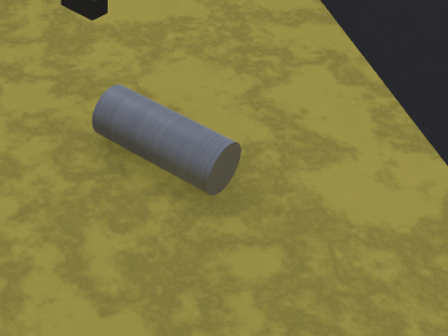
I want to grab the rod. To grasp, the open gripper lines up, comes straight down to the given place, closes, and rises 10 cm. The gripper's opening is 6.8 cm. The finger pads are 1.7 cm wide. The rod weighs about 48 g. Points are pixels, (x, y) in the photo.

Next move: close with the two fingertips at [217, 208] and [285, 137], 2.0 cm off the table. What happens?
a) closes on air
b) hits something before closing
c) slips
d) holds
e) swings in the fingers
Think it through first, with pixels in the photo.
Way in: clear.
Between the pads: nothing. They close 0.5 cm to the side of it.
Answer: a
